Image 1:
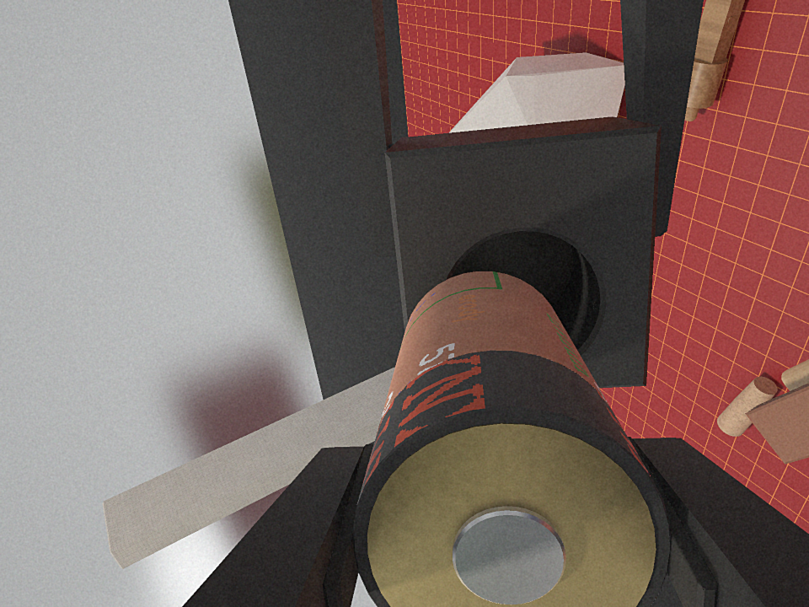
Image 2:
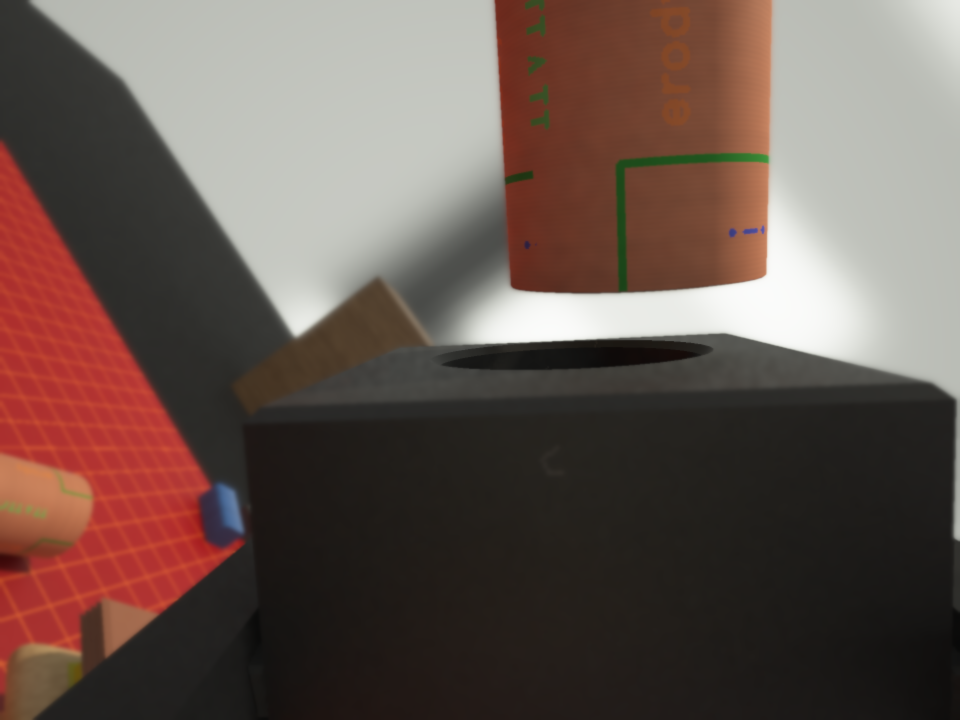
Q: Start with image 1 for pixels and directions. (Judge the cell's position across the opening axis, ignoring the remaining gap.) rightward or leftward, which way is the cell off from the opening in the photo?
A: leftward
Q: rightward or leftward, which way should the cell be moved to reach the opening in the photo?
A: rightward
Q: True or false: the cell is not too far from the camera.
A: False
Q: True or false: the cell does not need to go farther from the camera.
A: True
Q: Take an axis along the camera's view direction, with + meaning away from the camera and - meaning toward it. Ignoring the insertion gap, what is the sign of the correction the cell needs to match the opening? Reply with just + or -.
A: -
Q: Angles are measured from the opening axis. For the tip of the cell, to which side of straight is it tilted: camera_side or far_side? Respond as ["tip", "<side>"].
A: ["tip", "far_side"]
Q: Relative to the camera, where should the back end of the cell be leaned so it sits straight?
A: Away from the camera
